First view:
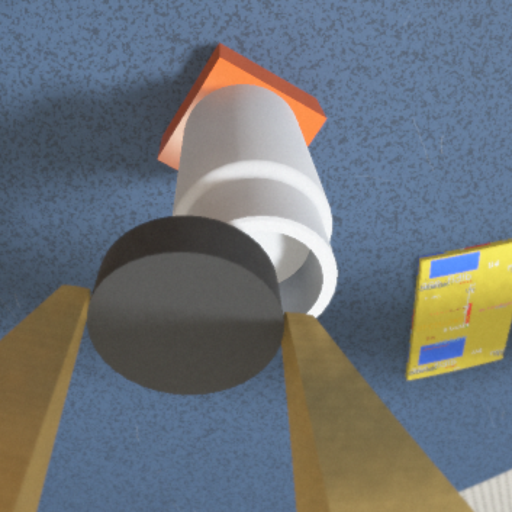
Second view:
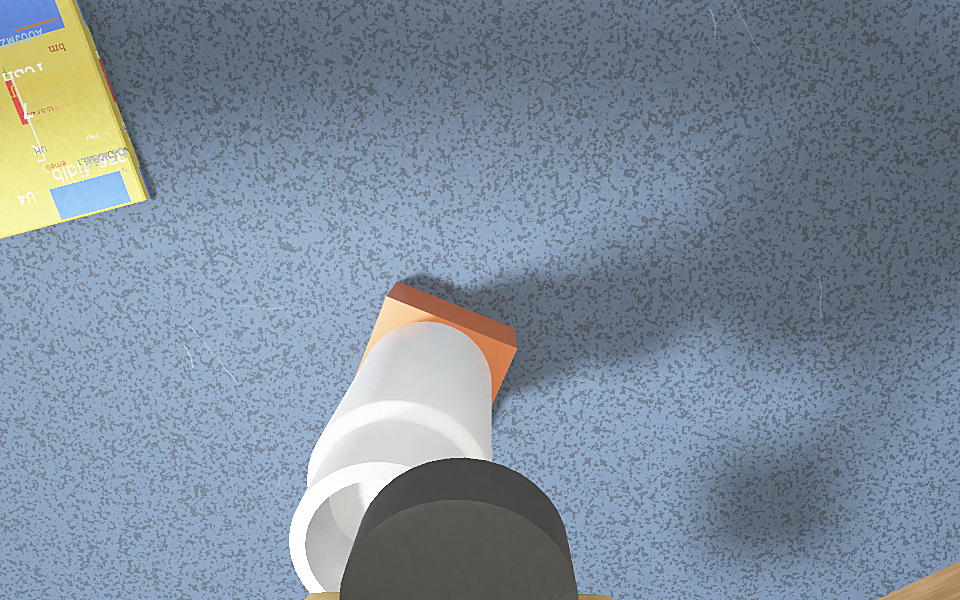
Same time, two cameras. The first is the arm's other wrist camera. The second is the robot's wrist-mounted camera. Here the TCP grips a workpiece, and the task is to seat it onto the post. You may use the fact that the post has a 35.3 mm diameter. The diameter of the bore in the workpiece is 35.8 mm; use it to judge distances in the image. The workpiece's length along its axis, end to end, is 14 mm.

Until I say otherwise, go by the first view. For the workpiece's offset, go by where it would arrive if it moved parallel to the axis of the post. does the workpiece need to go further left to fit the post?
no

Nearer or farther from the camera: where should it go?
farther

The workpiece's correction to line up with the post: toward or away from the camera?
Away
